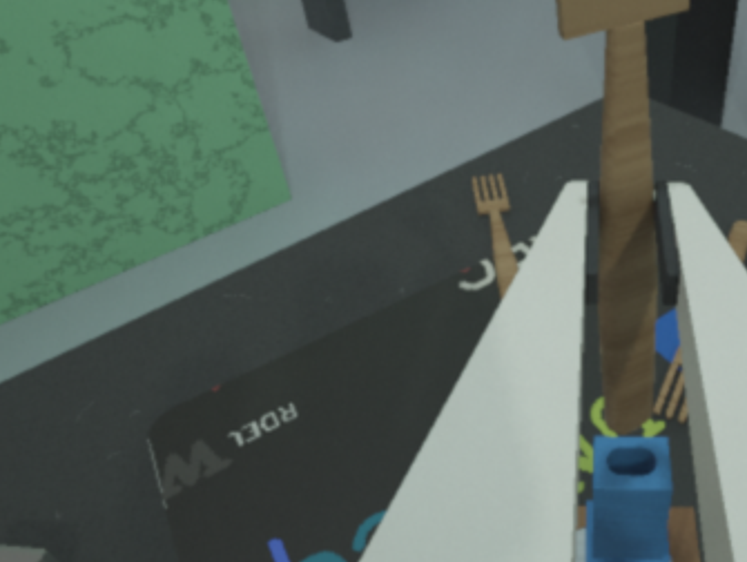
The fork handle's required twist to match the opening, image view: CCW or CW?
CW
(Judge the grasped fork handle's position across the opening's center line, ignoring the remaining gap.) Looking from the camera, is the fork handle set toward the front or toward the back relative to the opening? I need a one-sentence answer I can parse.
It is set toward the front.
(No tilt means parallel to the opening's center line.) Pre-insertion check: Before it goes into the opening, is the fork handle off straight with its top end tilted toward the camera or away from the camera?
Its top end is tilted 6° toward the camera.
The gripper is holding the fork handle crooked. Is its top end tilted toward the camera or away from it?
toward
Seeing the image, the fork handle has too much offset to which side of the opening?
The left
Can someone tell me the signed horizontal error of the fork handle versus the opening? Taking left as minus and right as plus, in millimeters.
-1 mm
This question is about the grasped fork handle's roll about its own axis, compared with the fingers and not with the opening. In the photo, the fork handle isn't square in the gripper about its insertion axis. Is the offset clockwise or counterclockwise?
Counterclockwise
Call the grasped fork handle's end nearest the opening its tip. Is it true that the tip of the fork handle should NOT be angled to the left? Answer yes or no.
no
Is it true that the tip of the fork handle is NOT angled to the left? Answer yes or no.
yes
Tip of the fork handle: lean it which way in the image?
Left
